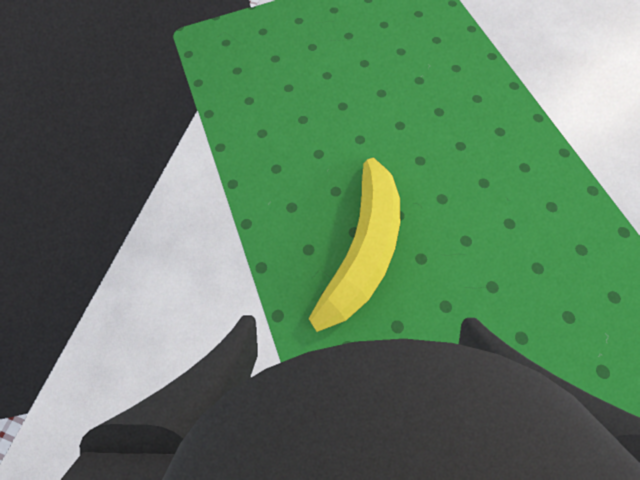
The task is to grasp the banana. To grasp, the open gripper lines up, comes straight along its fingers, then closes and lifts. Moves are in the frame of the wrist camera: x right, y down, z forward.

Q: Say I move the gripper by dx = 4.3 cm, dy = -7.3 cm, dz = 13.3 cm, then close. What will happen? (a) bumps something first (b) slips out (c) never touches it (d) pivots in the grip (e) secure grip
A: e

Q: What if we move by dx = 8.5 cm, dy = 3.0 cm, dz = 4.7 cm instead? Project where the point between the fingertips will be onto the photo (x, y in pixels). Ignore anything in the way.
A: (525, 372)

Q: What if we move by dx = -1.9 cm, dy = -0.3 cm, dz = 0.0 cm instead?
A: (299, 327)
